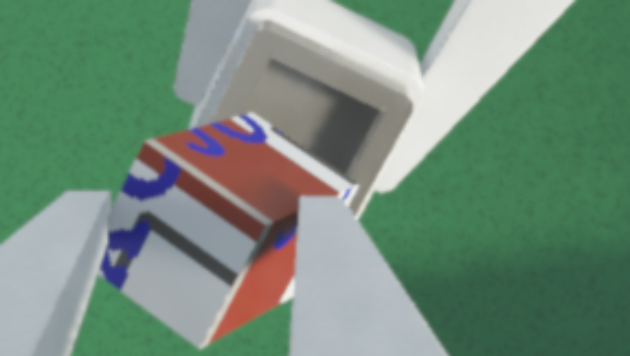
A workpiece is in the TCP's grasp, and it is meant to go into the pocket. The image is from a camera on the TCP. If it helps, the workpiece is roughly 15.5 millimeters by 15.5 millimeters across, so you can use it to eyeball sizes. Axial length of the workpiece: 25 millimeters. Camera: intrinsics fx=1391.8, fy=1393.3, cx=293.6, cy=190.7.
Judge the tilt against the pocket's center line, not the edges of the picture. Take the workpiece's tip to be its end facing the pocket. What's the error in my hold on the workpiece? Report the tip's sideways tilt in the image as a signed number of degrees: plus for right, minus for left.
23°
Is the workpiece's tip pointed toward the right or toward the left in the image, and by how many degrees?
Toward the right, 23°
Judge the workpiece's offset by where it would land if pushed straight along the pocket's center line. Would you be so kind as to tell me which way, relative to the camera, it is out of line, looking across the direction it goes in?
Toward the camera
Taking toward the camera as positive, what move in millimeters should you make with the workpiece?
-0.9 mm
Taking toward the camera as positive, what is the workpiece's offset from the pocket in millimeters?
0.9 mm
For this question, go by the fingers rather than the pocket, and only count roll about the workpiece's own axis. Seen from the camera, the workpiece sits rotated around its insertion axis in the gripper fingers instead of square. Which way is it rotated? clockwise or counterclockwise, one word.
clockwise
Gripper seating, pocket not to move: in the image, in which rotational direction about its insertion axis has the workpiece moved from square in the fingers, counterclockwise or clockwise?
Clockwise
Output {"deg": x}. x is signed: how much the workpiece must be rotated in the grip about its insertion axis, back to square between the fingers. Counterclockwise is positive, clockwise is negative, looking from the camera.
{"deg": 28}
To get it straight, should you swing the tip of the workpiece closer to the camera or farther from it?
closer
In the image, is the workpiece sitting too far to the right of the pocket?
No
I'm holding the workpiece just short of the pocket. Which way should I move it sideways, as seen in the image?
Right.
